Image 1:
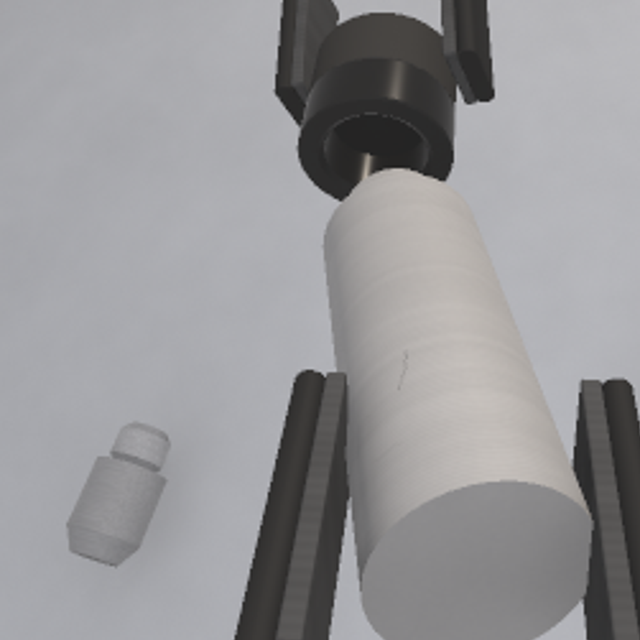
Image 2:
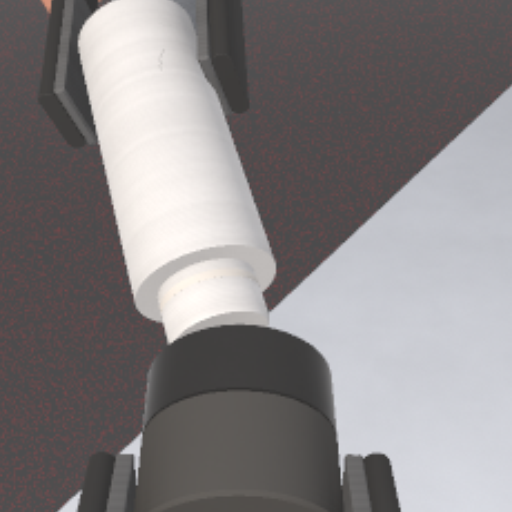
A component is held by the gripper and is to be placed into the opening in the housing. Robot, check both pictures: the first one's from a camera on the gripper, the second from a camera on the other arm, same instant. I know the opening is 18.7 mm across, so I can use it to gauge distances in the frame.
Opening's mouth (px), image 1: (375, 157)
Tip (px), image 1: (393, 211)
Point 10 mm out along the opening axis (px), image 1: (370, 197)
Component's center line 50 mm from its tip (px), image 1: (444, 418)
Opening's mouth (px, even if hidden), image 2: (239, 380)
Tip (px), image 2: (221, 336)
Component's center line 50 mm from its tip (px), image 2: (158, 116)
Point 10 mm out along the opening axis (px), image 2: (240, 328)
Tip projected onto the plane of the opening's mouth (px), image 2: (219, 392)
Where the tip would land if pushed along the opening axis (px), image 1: (397, 166)
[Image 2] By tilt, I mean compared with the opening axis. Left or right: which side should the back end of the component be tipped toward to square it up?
Right
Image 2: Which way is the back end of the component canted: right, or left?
It's canted left.
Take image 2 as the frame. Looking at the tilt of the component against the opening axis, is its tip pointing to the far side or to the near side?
Far side
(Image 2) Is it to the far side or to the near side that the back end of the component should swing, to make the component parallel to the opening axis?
Far side
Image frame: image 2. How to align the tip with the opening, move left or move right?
Right
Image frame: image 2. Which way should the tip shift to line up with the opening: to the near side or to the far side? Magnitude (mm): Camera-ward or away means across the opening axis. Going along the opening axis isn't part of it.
Near side, 3.4 mm
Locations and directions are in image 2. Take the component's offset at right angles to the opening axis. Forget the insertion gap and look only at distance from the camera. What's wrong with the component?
Too far from the camera.
